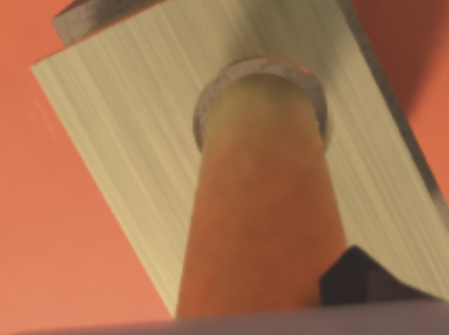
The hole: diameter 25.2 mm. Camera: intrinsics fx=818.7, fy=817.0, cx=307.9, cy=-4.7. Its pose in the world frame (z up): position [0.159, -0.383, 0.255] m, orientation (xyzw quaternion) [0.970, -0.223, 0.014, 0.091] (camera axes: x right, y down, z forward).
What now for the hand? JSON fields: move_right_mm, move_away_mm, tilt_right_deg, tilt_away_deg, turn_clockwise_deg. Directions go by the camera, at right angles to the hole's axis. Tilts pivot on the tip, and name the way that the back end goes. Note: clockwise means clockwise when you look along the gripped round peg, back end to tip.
{"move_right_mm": 0.3, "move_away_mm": 0.0, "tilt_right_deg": 0, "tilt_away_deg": 0, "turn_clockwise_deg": 0}

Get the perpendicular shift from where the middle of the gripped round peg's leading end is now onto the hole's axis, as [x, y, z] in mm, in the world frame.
[0.3, -0.1, 0.0]

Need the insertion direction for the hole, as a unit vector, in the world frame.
[0.00, 0.00, -1.00]
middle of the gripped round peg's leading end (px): (261, 125)
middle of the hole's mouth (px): (263, 123)
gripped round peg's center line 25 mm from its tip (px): (263, 177)
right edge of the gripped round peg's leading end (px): (316, 123)
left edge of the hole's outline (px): (197, 127)
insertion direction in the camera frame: [-0.07, -0.17, 0.98]
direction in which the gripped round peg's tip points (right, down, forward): [-0.07, -0.17, 0.98]
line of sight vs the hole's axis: 19°
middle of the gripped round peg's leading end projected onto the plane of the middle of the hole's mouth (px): (261, 123)
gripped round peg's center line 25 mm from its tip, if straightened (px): (263, 177)
